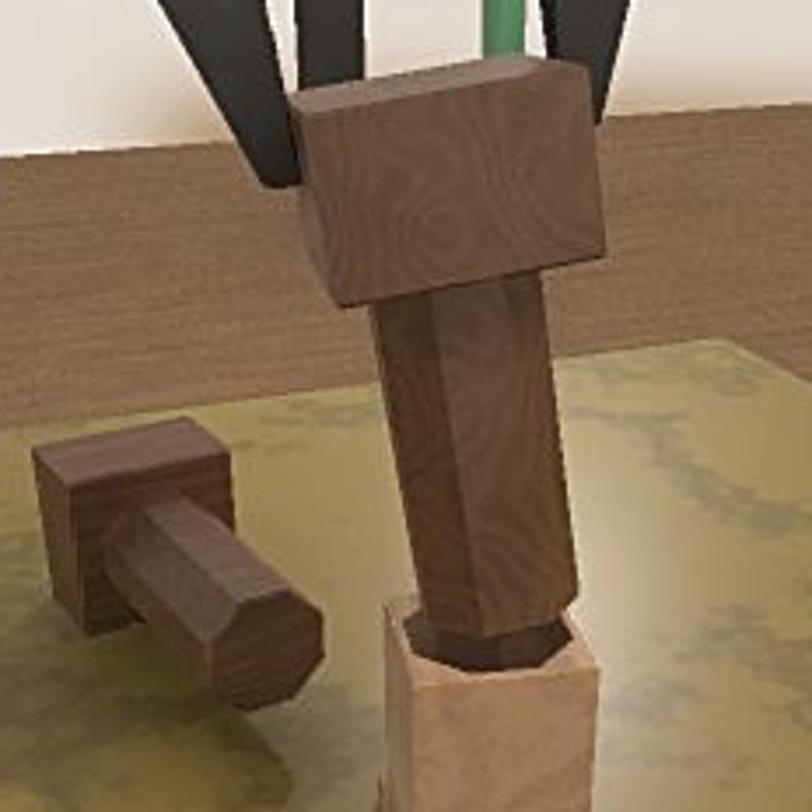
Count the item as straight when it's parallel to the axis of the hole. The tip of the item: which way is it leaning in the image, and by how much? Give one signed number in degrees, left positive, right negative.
-9°
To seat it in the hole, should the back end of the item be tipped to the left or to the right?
right
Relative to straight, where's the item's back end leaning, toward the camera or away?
It's leaning away from the camera.
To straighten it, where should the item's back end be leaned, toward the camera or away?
It should be leaned toward the camera.
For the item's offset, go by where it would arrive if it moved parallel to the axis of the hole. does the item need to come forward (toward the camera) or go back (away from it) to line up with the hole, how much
forward, 4 mm
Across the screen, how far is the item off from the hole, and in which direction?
3 mm to the right
